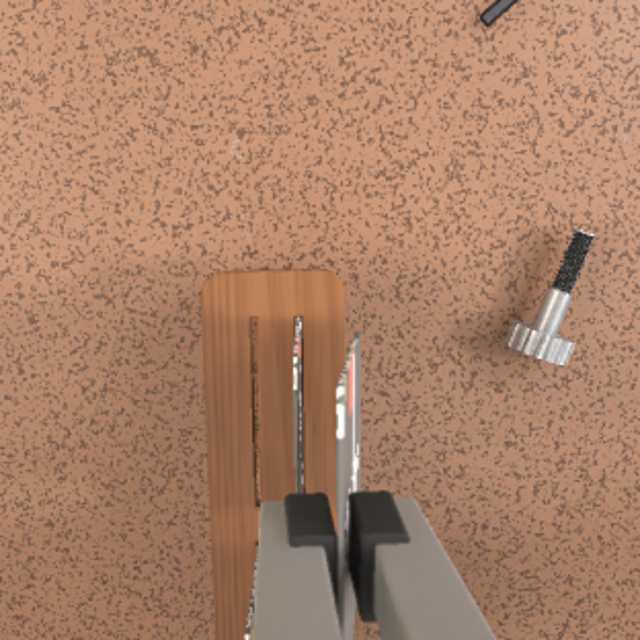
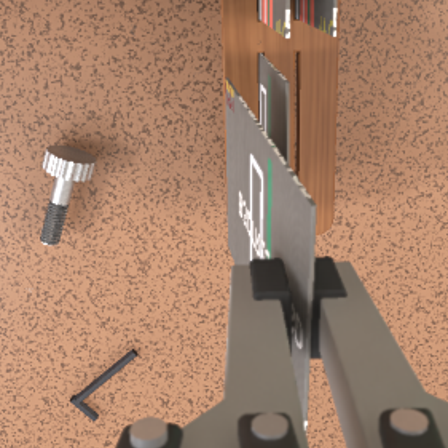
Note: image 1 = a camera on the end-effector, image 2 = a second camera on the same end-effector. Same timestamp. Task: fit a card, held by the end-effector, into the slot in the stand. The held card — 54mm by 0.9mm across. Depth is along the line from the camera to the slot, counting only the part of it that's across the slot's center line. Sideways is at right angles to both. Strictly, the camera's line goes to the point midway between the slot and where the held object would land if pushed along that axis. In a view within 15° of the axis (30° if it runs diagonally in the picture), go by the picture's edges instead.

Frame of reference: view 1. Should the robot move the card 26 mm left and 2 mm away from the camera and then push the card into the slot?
No. Tilt the card's back end 5 deg right and 5 deg away from the camera, pivoting on its tip. Then make that move, and push it straight in.
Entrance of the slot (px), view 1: [256, 415]
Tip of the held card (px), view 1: [358, 443]
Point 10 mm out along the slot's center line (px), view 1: [254, 425]
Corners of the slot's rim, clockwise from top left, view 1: [251, 321], [256, 321], [261, 504], [256, 504]
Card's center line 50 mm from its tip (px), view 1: [350, 502]
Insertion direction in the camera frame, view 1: [0.06, -0.25, 0.97]
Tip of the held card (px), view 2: [227, 165]
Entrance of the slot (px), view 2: [296, 131]
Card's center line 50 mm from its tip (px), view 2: [265, 245]
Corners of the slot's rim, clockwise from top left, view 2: [294, 55], [298, 54], [297, 202], [293, 202]
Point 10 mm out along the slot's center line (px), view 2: [301, 139]
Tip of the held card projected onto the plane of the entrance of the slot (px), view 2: [220, 138]
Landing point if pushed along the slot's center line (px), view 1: [352, 409]
